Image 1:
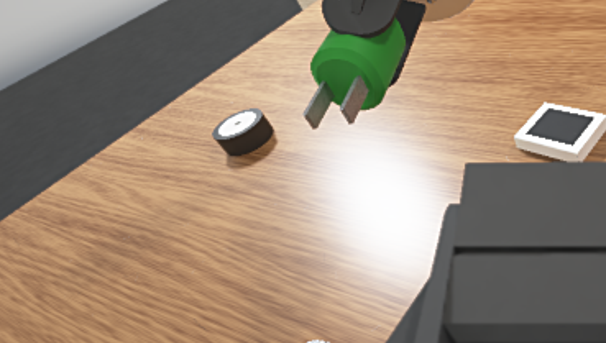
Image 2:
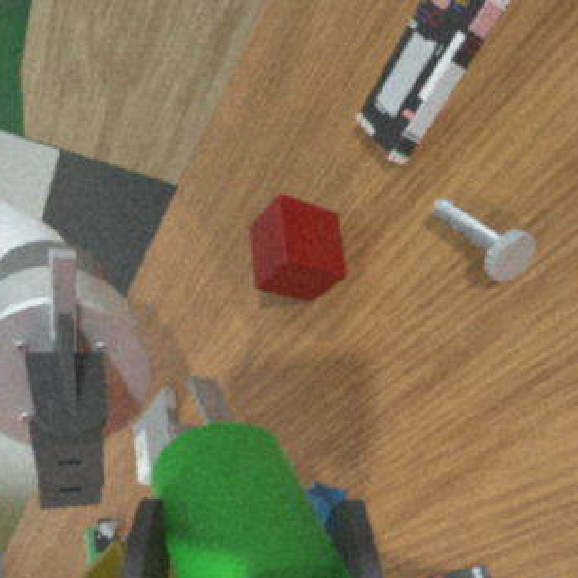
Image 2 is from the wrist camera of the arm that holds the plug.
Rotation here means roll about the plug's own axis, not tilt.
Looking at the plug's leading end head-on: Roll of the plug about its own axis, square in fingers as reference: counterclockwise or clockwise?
Counterclockwise
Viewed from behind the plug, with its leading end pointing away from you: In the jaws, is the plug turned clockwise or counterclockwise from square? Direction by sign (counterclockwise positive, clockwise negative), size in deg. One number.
-23
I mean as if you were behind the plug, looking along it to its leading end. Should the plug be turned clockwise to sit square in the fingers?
No
